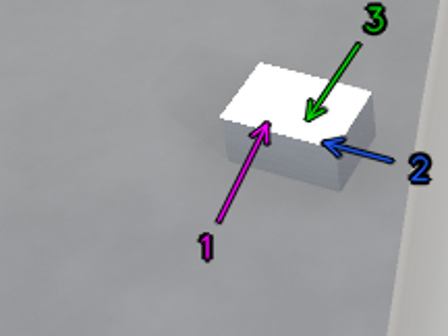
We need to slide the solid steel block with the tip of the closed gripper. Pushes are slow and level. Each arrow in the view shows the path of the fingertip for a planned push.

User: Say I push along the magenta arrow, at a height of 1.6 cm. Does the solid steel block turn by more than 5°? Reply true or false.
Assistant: true
